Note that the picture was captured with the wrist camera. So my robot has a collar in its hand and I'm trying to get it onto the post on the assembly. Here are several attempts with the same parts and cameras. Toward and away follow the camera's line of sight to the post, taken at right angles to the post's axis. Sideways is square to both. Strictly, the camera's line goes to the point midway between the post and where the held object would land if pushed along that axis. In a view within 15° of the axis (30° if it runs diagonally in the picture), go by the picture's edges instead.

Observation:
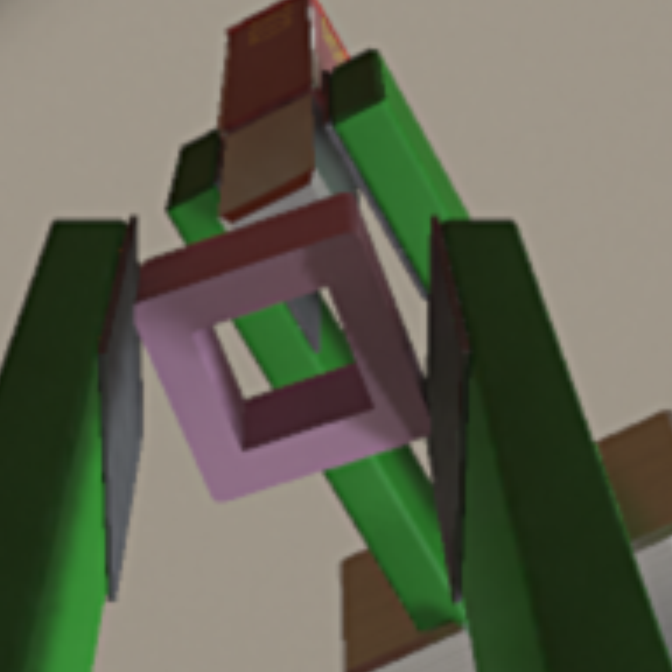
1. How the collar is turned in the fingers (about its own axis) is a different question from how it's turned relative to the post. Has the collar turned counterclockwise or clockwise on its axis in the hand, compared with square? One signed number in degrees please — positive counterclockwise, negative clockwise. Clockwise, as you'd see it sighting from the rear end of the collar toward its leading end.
20
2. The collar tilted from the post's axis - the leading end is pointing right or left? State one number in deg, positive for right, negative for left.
0
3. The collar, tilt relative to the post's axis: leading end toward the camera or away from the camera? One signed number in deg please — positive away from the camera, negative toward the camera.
0
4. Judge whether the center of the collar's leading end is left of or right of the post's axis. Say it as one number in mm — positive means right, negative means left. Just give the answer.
-1.0
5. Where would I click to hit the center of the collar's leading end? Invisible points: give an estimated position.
[283, 321]

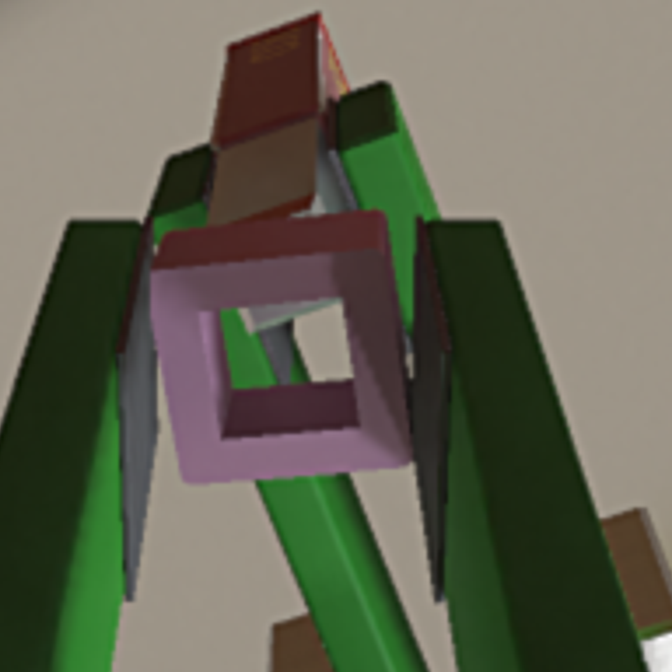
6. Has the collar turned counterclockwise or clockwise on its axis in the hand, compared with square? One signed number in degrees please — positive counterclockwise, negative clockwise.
9
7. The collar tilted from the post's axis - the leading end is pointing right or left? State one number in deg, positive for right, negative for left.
4
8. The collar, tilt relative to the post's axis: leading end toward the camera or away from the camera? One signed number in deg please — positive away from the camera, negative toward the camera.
-1
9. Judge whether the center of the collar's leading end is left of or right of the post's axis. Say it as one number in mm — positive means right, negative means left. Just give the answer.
0.8
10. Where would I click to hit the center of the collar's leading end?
[288, 322]

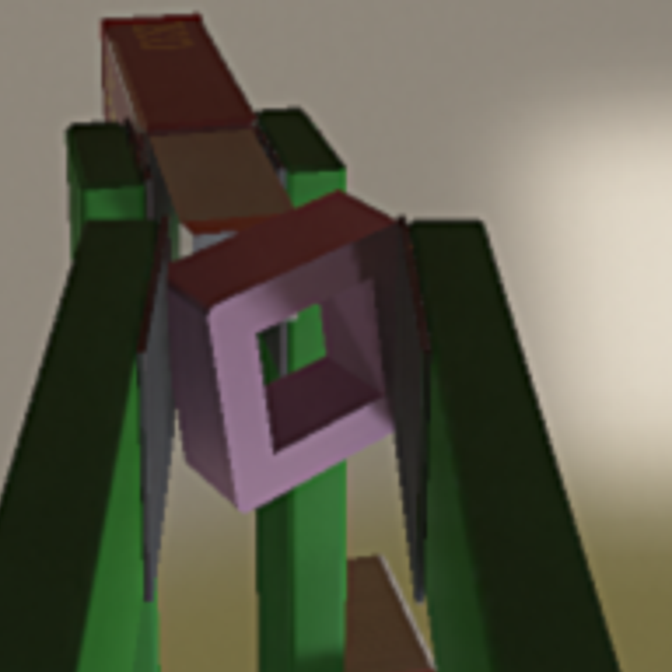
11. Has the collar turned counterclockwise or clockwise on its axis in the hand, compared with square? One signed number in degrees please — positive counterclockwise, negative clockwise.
8
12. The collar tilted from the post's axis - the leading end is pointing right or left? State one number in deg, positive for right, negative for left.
-21
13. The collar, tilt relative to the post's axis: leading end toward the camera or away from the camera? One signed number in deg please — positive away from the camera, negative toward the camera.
-8
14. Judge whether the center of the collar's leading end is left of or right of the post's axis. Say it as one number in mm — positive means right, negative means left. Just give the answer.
0.2
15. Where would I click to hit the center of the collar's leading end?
[264, 324]

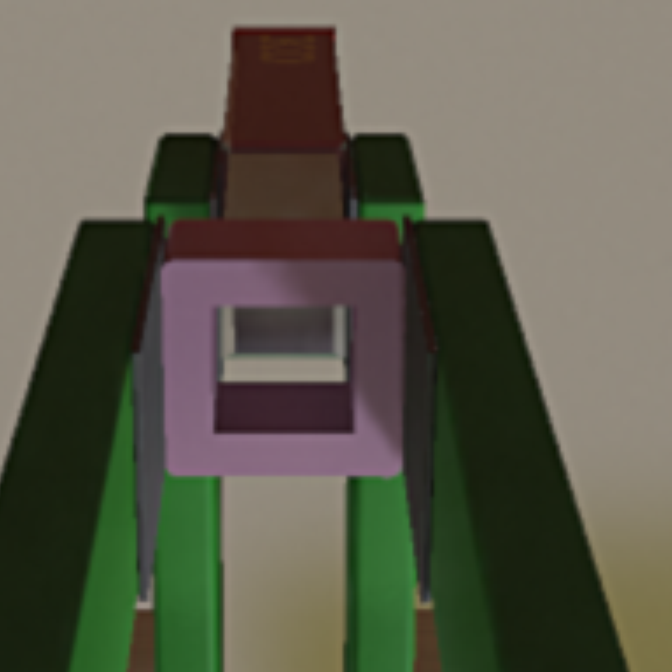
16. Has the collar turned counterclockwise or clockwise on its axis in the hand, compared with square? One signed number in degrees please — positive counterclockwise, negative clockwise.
0
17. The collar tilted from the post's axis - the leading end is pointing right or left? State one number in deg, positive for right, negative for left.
0
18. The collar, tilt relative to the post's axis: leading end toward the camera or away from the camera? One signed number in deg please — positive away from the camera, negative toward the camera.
0
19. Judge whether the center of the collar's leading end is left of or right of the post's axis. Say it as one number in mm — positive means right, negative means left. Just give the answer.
0.0
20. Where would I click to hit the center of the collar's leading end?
[283, 321]

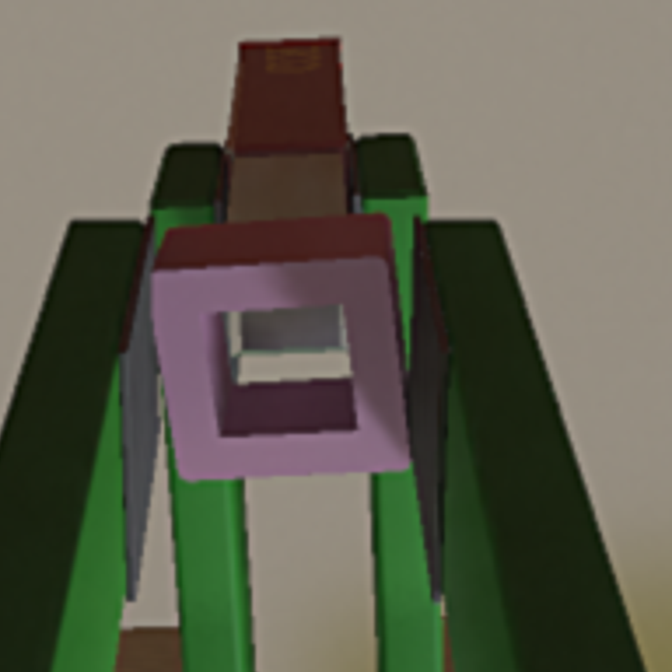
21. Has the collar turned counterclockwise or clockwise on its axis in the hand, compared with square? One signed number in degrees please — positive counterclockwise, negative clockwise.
7
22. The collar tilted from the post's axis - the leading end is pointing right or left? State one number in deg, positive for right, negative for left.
5
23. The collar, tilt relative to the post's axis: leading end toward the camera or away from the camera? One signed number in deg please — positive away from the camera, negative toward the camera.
-4
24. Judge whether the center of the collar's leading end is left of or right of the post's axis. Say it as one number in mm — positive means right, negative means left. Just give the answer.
0.1
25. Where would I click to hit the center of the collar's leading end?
[289, 320]

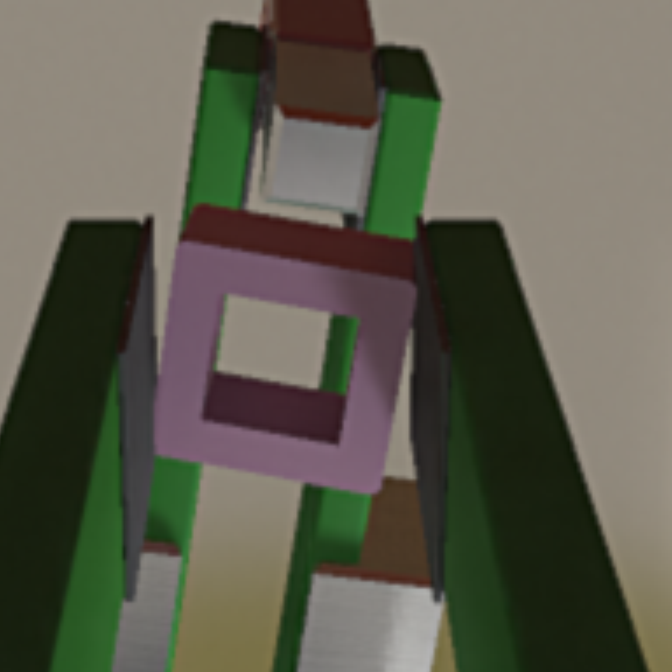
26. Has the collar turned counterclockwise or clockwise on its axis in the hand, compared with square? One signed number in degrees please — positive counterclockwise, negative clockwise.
-8
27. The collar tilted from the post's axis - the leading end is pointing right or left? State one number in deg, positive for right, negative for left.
6
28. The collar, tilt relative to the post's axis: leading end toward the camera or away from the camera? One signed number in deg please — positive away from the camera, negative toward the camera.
1
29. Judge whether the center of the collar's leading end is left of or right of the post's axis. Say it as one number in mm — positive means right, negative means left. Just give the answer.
-3.6
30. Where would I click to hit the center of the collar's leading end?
[289, 322]
